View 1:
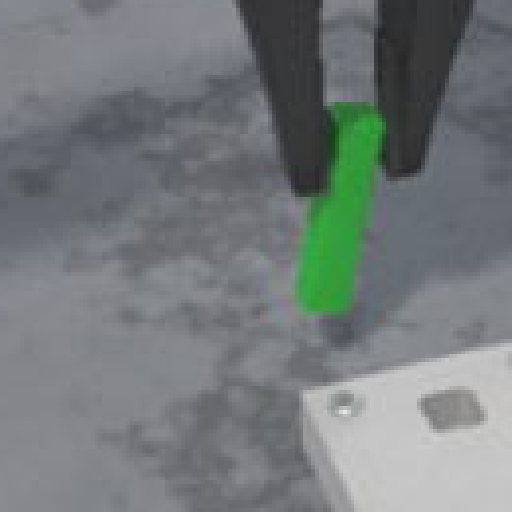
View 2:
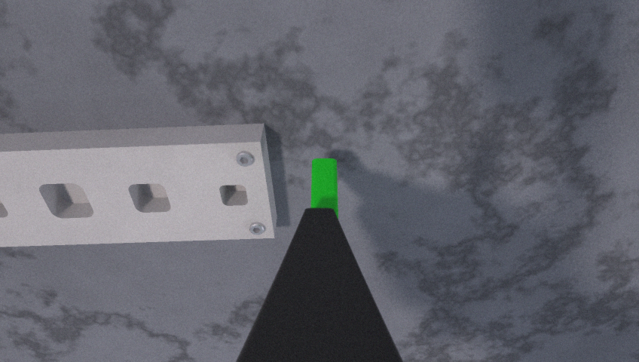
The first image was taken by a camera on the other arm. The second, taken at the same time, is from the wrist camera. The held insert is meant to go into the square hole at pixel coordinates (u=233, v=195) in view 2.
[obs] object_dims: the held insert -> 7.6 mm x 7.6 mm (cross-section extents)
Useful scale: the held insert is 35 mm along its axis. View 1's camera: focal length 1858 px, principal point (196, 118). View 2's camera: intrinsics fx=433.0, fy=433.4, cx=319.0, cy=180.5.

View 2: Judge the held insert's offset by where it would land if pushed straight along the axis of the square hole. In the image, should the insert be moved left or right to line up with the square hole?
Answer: Left
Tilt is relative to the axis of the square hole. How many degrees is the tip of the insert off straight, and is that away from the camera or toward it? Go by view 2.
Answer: 11°, toward the camera
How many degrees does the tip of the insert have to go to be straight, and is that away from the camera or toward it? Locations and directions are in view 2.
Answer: 11°, away from the camera
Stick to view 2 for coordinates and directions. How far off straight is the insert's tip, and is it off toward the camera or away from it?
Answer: 11°, toward the camera
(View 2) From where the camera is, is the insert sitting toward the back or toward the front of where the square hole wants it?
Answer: front
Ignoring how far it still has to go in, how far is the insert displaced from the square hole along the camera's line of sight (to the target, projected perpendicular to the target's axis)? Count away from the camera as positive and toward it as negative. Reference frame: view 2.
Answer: -16.6 mm
